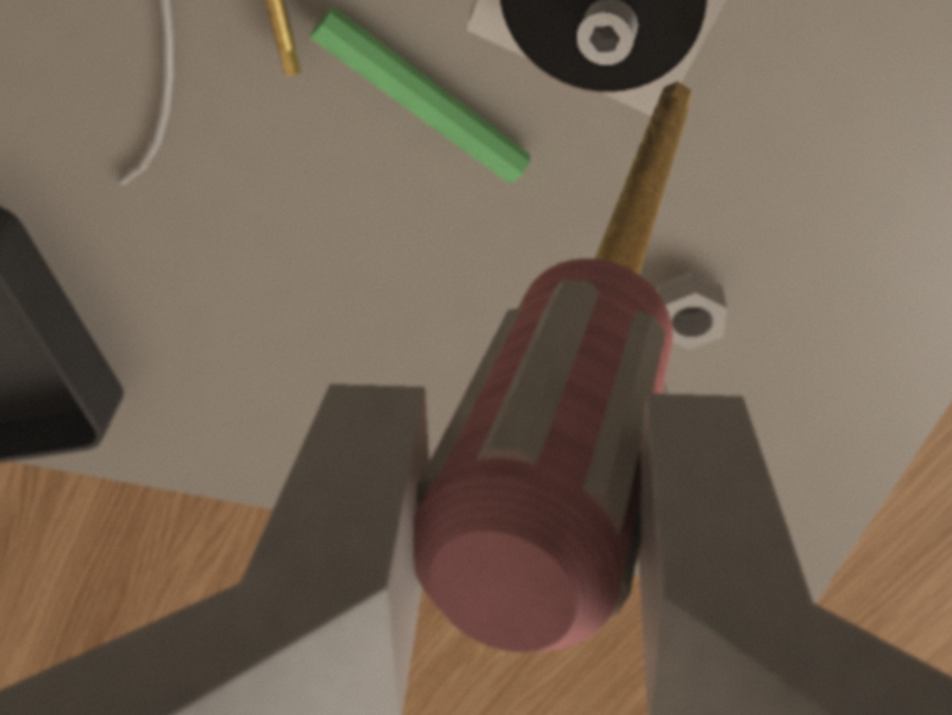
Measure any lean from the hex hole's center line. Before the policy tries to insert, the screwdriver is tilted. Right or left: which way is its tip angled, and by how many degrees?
Right, 3 degrees
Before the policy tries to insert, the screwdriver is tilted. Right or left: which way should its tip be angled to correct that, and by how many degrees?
Left, 3 degrees
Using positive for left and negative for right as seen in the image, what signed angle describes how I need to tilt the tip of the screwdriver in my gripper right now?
3°
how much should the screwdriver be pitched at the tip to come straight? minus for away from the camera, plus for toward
+6°
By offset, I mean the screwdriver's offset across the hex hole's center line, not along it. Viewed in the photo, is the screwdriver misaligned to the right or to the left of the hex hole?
Right
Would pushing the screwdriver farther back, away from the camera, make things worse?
Yes
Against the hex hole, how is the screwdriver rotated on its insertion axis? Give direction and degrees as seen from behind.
Anticlockwise 22°
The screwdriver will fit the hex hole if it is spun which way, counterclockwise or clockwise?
clockwise
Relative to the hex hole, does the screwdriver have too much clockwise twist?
No.
